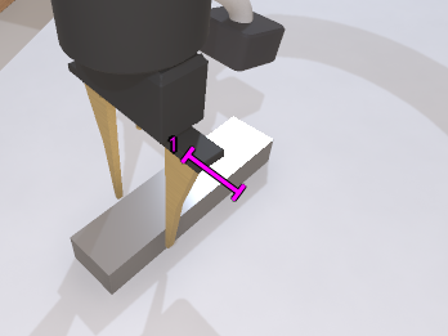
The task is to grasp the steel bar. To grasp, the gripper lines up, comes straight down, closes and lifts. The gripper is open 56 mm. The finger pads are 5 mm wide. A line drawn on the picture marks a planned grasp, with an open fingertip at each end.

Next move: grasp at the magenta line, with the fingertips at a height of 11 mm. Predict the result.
It swings in the fingers, since they grip too far from its center of mass.
